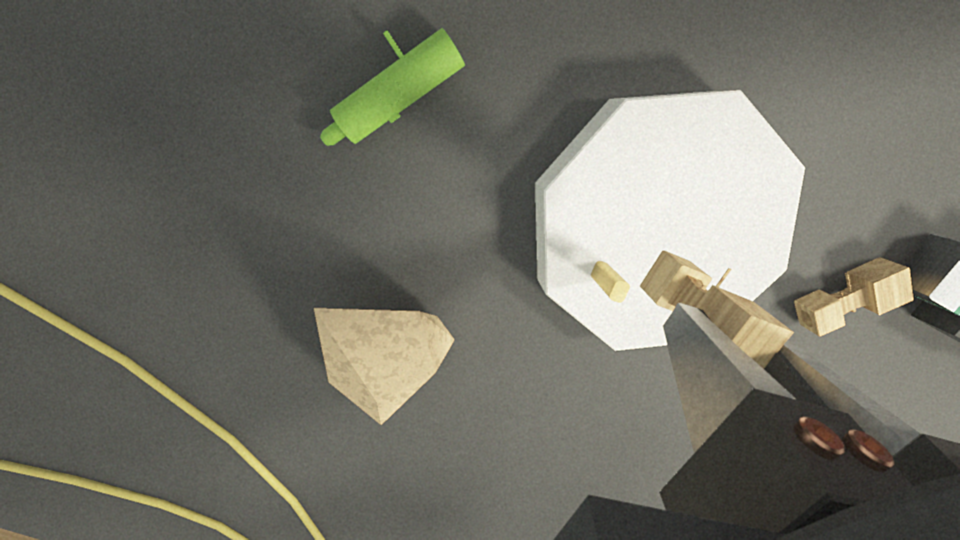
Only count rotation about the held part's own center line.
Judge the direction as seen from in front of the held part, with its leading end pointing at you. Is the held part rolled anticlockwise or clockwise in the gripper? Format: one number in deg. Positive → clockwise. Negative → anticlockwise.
-5.5
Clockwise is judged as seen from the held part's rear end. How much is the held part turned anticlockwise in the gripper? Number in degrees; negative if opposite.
-5.5
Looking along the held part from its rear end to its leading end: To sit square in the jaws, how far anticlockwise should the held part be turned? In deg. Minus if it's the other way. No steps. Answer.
5.5
